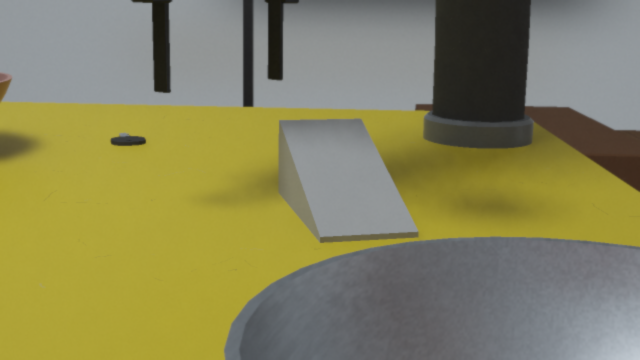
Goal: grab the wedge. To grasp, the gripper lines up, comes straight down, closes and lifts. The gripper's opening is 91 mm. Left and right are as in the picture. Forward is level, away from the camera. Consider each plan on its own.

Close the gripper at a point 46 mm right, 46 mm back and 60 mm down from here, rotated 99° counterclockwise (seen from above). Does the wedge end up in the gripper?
No.

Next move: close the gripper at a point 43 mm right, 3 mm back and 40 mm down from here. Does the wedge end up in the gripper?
No

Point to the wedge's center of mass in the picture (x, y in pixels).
(335, 180)

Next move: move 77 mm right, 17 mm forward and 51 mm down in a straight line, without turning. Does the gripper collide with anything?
Yes
